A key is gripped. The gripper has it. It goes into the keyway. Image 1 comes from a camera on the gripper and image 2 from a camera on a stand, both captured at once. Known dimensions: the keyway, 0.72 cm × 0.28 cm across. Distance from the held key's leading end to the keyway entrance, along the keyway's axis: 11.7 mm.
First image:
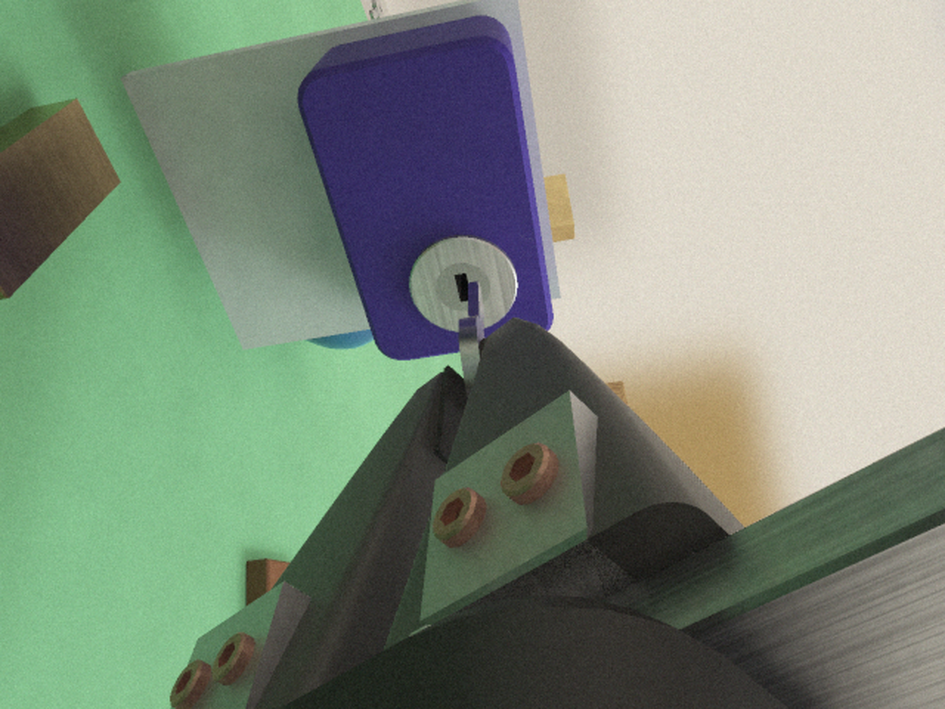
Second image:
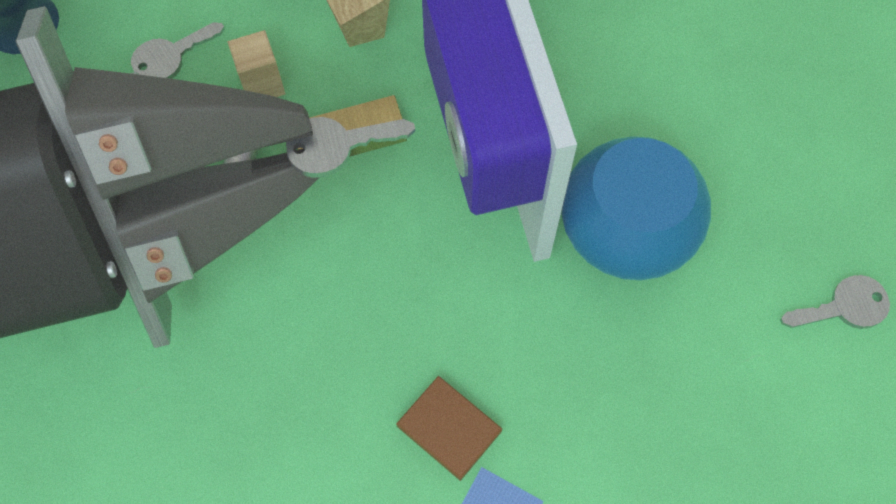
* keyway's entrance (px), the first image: x=463, y=287
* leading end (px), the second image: x=414, y=127
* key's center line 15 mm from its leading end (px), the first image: x=477, y=325

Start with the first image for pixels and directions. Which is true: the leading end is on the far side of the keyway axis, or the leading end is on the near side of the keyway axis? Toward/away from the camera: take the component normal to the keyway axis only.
near side

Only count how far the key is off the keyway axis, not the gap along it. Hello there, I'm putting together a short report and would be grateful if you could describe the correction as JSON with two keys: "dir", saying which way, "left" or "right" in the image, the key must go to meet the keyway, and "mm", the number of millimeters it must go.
{"dir": "left", "mm": 2.8}

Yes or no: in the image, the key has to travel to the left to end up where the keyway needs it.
Yes
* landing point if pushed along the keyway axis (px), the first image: x=476, y=263
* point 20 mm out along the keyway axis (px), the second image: x=394, y=153
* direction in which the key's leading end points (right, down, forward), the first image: [-0.01, -0.55, 0.83]

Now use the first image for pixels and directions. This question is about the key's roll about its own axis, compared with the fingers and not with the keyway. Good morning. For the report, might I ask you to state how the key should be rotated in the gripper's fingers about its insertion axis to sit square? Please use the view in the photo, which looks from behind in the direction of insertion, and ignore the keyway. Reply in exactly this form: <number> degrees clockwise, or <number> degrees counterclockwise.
32 degrees counterclockwise

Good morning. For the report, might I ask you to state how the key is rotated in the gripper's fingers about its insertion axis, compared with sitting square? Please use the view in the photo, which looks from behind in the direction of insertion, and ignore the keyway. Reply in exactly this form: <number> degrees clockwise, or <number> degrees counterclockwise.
32 degrees clockwise
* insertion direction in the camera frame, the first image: [0.01, -0.56, 0.83]
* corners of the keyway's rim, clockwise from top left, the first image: x=454, y=274, x=466, y=272, x=472, y=300, x=460, y=302
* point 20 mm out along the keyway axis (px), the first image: x=461, y=334
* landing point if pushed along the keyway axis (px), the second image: x=449, y=119

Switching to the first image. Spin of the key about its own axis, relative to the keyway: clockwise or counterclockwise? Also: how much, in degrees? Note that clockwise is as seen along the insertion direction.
0°
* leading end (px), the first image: x=475, y=288
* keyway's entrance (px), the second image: x=453, y=140

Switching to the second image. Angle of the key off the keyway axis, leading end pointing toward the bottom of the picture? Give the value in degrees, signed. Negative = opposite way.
1
